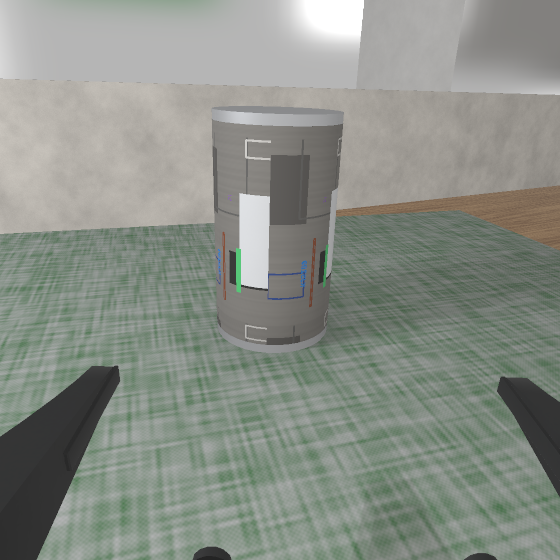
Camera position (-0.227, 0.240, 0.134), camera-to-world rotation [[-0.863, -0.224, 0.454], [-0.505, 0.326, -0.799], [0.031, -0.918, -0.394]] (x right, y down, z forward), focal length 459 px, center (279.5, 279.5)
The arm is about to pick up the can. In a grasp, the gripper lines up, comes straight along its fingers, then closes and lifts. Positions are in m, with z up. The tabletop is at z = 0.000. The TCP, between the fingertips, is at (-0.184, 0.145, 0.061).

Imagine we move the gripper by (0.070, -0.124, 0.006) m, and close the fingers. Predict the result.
It's held firmly, and lifts cleanly.
